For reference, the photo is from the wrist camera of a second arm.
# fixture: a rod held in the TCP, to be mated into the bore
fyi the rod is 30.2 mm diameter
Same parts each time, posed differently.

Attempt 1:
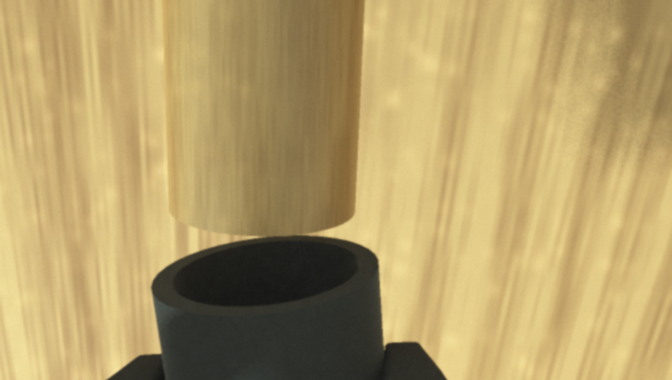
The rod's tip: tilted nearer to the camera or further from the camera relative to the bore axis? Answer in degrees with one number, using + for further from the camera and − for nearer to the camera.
+2

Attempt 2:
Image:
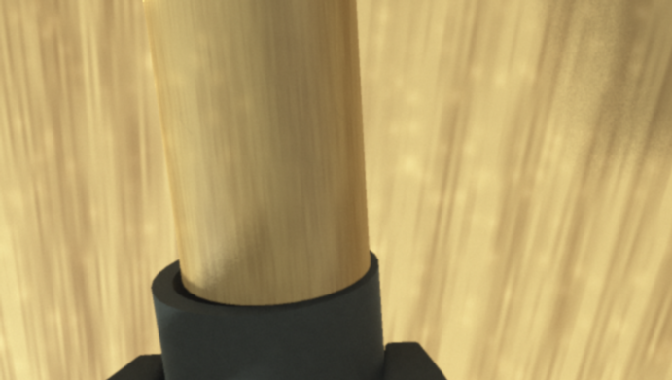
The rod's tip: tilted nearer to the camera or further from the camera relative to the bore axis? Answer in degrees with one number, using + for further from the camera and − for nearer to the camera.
+1

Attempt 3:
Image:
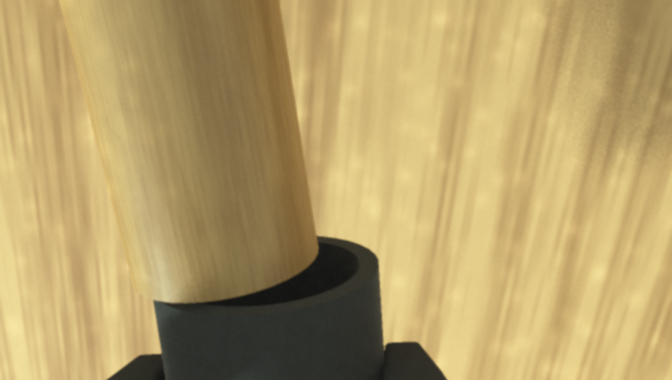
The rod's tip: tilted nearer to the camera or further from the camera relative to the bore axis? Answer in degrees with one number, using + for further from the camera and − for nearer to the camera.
+2

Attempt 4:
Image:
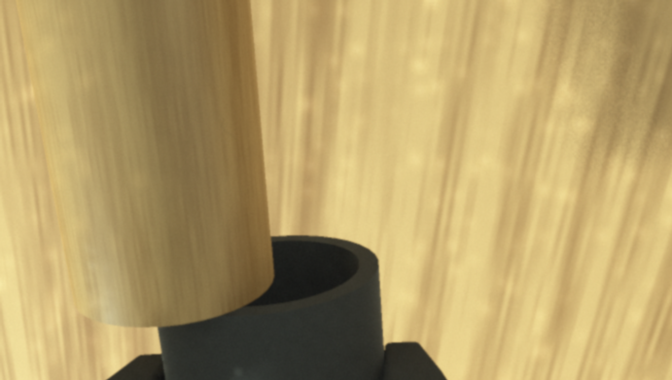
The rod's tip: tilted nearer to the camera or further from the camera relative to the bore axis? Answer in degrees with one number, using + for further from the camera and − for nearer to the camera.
+3

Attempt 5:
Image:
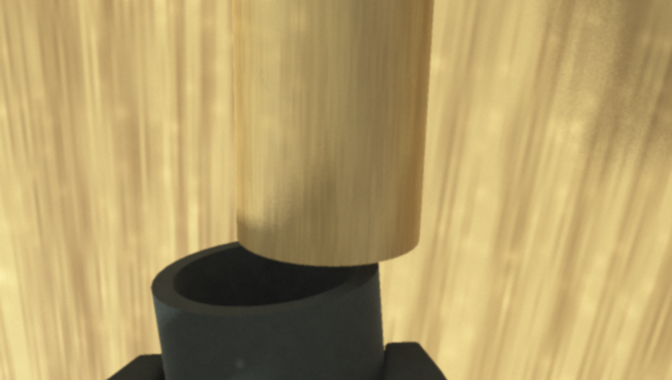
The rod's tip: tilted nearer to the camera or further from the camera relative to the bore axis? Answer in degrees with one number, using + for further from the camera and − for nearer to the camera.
+1

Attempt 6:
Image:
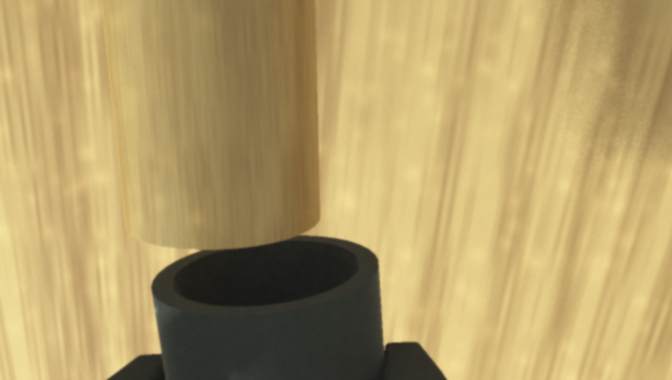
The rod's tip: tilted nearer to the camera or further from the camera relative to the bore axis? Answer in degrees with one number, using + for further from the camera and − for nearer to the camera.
+1

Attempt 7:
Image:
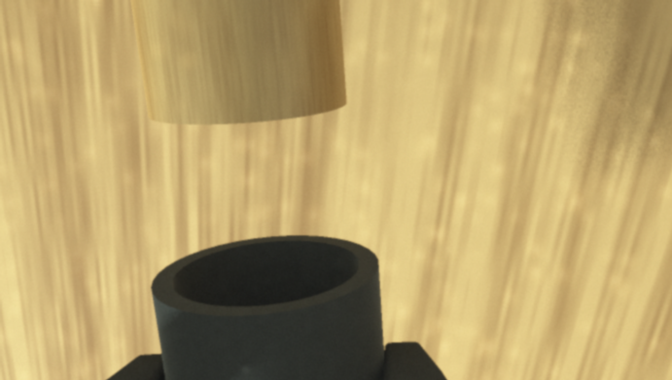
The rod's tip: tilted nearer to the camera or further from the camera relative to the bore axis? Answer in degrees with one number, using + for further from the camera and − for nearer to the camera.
0

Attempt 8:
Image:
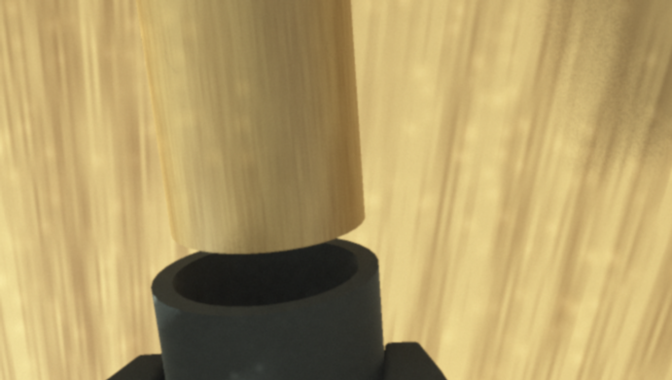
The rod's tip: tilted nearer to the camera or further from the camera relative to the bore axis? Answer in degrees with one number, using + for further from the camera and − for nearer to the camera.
0
